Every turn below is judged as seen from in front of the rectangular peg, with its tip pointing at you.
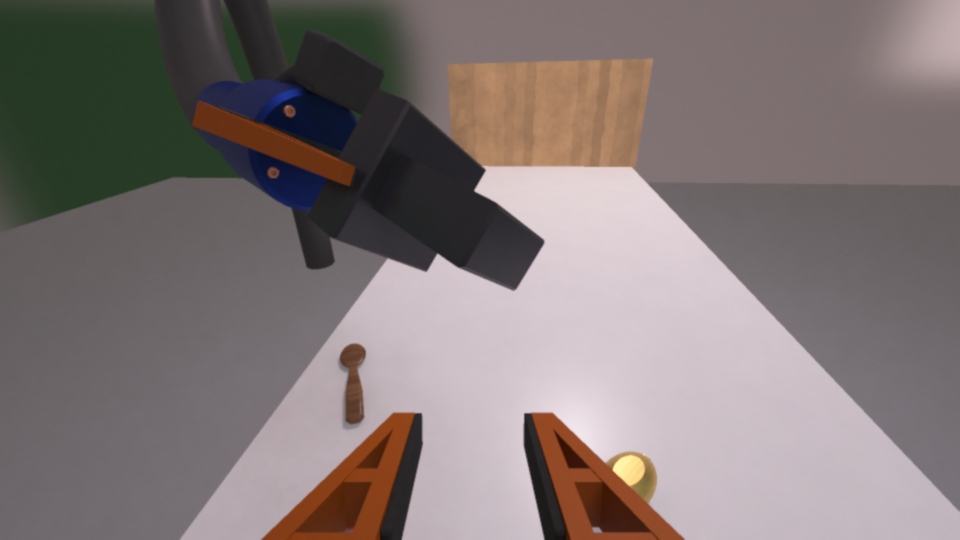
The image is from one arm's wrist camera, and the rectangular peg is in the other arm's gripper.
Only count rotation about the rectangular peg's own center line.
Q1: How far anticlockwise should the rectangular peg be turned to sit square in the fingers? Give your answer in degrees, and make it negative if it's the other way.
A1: 10
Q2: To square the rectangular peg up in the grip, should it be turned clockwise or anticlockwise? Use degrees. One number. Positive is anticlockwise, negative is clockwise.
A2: 10
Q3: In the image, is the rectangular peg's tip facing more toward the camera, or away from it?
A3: toward
